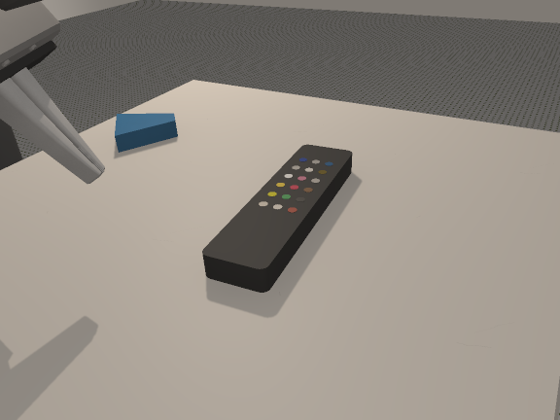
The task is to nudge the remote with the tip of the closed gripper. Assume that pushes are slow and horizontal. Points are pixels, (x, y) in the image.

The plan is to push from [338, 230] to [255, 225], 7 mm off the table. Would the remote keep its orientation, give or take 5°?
No.
